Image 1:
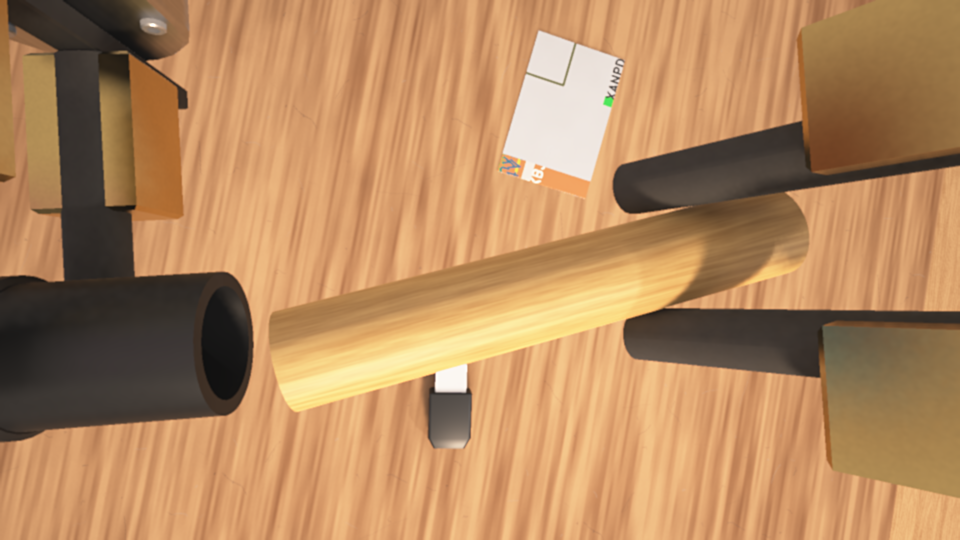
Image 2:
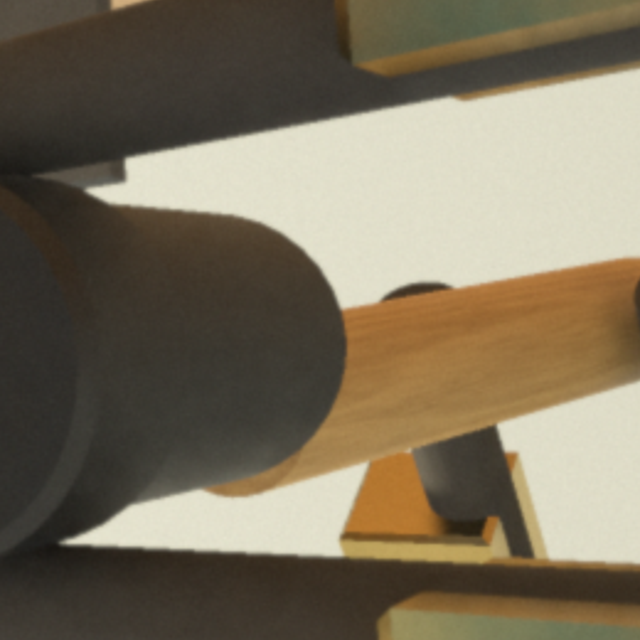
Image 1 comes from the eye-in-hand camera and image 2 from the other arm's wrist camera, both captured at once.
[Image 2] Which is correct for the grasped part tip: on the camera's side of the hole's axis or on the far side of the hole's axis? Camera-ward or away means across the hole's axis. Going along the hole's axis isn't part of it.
far side
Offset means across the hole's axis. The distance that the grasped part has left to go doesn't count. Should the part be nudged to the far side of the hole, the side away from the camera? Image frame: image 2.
No
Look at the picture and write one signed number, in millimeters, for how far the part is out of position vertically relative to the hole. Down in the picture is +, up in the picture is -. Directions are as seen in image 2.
+7.2 mm
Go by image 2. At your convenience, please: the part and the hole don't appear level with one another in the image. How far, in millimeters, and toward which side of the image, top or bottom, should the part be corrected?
Toward the top, 7.2 mm
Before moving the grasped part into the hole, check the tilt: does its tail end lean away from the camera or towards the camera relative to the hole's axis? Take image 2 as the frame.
towards
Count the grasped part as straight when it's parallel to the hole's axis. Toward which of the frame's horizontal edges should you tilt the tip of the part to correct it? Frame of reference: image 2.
Toward the top edge
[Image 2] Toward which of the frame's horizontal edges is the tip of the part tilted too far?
Toward the bottom edge
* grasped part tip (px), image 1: (286, 360)
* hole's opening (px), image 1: (227, 342)
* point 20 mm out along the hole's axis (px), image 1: (334, 334)
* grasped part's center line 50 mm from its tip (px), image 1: (550, 290)
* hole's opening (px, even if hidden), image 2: (196, 349)
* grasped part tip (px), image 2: (223, 415)
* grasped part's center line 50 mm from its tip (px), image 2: (459, 359)
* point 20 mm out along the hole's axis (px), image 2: (276, 343)
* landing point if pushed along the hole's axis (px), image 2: (168, 423)
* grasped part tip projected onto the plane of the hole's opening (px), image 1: (211, 366)
